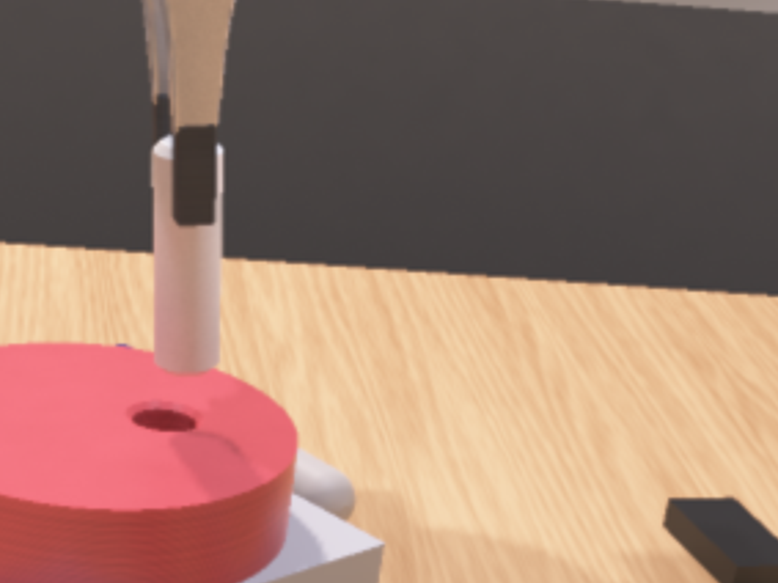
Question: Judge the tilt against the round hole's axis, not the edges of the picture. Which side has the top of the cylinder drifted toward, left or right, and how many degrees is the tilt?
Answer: Left, 5.1°
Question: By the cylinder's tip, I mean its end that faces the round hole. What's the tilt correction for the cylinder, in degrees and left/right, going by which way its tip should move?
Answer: 5.1° left
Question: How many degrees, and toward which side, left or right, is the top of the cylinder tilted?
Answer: 5.1 degrees, left
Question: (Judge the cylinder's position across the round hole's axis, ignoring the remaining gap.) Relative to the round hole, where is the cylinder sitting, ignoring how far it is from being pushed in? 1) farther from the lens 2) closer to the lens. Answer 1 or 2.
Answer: 2
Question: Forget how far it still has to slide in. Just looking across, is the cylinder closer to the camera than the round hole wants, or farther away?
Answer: closer
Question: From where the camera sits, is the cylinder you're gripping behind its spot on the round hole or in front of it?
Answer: In front
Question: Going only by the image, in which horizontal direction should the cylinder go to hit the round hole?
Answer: Leftward
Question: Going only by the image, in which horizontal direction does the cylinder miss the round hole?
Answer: Rightward
